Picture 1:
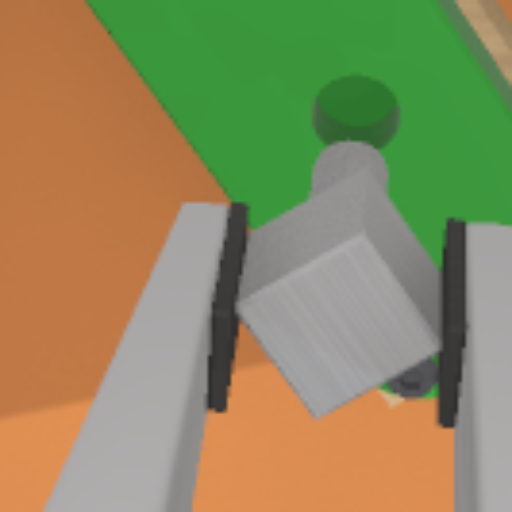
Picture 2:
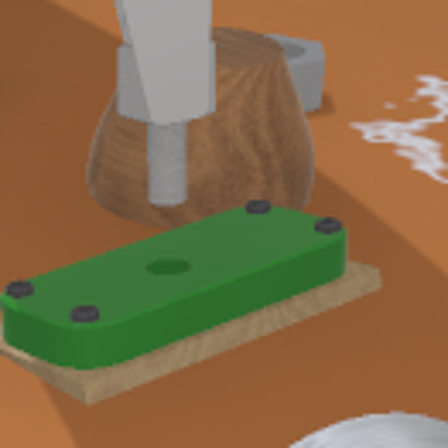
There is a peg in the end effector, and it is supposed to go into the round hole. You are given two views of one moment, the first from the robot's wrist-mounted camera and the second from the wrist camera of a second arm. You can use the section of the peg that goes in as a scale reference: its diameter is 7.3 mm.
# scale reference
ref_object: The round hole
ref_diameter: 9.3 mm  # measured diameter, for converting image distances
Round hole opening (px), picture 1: (355, 115)
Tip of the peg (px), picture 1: (350, 174)
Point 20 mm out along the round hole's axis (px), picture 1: (348, 201)
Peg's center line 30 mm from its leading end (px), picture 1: (338, 327)
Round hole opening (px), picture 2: (168, 267)
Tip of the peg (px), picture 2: (167, 199)
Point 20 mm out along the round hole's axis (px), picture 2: (166, 170)
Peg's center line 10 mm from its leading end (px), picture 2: (166, 150)
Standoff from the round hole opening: 14 mm
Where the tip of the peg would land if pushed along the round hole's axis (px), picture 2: (168, 267)
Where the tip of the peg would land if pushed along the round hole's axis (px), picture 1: (355, 115)
